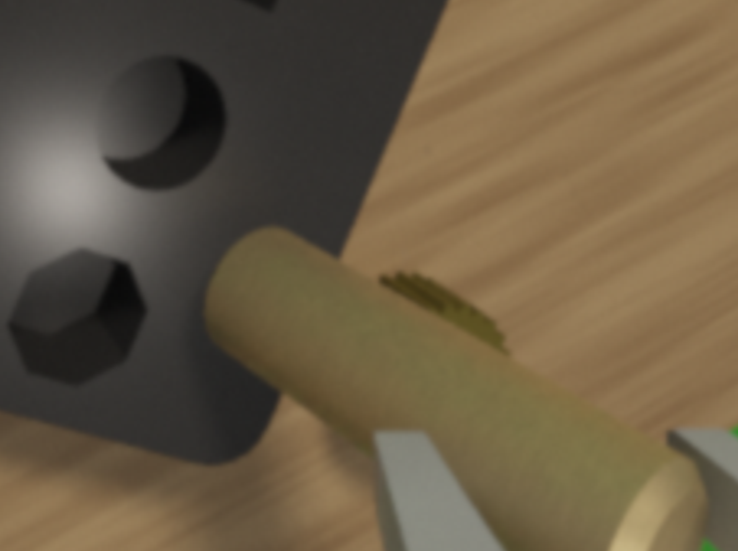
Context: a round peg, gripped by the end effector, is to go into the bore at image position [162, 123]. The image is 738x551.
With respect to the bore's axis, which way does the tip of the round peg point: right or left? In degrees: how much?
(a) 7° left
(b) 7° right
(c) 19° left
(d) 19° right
c
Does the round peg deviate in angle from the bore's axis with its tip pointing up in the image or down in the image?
Up
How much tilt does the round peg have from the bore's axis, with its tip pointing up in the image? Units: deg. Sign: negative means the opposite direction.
8
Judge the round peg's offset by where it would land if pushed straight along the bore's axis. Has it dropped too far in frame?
Yes
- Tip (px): (245, 282)
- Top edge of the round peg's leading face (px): (250, 236)
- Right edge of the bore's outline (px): (226, 118)
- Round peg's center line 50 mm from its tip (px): (587, 504)
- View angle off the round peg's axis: 51°
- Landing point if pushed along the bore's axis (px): (235, 273)
